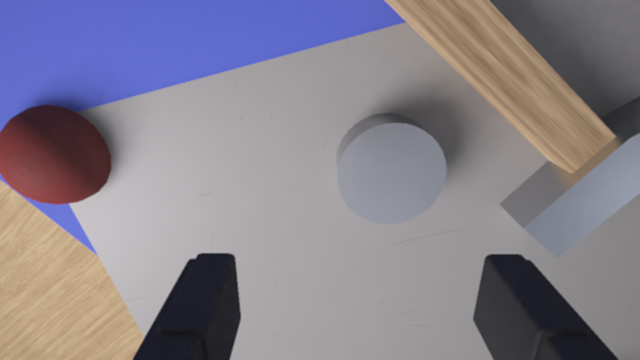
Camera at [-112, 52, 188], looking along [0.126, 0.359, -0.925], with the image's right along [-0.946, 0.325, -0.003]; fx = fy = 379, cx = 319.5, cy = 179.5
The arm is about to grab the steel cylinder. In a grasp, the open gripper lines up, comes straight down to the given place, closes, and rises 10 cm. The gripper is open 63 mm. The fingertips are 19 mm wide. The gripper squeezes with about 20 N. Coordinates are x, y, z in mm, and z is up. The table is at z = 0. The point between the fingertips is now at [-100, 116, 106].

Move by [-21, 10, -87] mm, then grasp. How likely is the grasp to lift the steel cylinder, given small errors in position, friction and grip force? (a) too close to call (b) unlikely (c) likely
a
